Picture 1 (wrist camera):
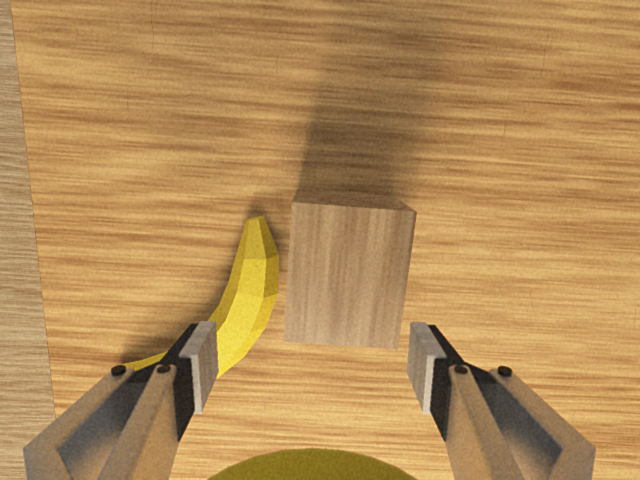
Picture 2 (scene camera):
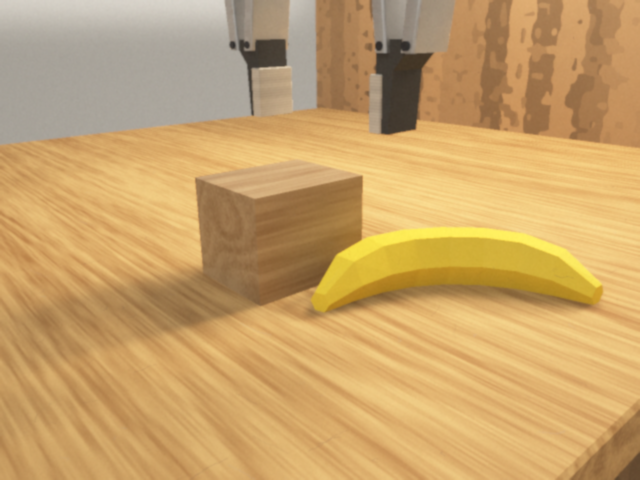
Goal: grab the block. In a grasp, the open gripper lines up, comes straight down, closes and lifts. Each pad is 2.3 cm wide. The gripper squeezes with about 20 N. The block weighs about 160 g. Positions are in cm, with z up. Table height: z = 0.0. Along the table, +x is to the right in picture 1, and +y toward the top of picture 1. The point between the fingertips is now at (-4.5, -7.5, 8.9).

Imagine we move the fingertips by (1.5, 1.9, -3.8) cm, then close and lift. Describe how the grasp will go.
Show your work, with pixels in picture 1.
Open fingertips: (261, 278) and (421, 279)
Their height above the table: 5.1 cm
Way in: clear.
The fingers overlap it by 0.8 cm from their tips.
Width at the pads: 6.2 cm
Once gripped, the pads press on it head-on.
Weight: about 160 g
Center of mass: (343, 262), 0.2 cm horizontally from the middle of where it's gripped
The pads can hold that.
Answer: It's held firmly, and lifts cleanly.

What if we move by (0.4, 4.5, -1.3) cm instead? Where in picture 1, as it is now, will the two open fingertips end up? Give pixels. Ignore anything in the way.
(227, 243) and (416, 244)

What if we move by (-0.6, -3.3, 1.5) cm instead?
(200, 435) and (399, 435)

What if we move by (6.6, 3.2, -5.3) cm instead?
(355, 246) and (505, 247)
